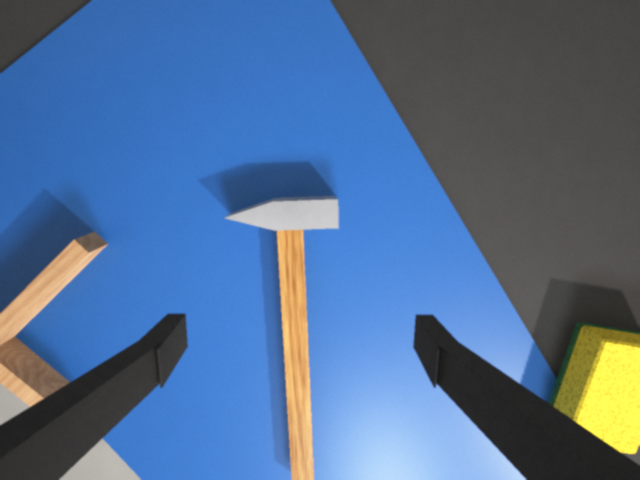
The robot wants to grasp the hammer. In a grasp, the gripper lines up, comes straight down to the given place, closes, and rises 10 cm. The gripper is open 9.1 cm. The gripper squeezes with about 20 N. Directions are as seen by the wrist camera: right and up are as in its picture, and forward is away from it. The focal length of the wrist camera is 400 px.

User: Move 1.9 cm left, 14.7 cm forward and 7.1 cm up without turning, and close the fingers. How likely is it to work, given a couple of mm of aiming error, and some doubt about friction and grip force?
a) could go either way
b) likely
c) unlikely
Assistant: c

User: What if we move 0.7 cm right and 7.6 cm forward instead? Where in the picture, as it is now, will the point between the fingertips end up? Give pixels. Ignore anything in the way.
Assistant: (318, 301)

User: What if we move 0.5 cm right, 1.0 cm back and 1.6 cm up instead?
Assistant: (314, 293)

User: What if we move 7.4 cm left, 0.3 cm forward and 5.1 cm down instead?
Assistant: (120, 453)

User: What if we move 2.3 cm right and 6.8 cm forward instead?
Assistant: (347, 303)

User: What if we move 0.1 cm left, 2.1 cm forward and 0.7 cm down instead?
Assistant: (300, 334)

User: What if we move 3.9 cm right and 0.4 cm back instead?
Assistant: (399, 332)

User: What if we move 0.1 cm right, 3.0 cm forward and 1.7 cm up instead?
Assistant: (306, 280)

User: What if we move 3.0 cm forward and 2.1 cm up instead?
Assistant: (304, 272)
